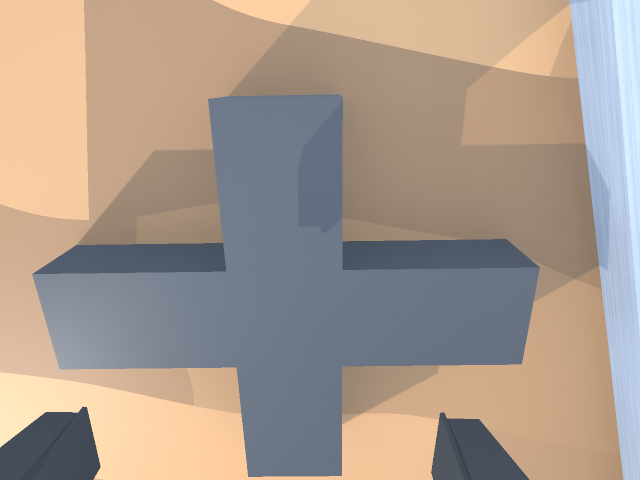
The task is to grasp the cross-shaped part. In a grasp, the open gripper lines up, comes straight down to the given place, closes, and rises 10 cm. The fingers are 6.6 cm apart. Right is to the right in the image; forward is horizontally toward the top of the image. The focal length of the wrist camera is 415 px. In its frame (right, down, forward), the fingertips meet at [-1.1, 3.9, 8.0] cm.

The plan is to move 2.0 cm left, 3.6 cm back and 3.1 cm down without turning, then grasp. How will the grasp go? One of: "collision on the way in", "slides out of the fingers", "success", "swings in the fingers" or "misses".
collision on the way in

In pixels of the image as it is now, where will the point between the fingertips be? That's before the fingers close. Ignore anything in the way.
[216, 448]

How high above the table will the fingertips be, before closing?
1.6 cm
